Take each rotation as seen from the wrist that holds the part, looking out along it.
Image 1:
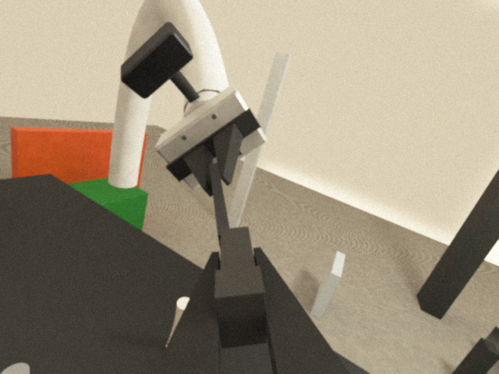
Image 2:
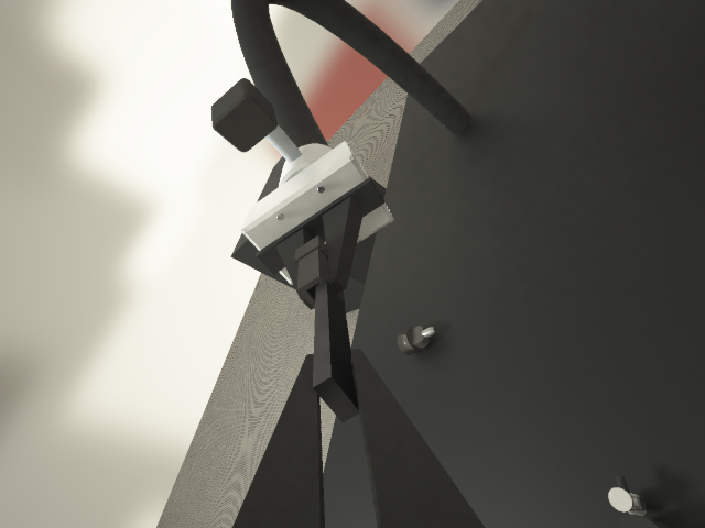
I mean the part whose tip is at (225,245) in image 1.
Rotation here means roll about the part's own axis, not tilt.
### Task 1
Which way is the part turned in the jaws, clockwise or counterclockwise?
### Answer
Counterclockwise
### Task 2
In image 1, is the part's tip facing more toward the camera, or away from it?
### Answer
Toward
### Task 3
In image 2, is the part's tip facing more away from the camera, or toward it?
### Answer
Away
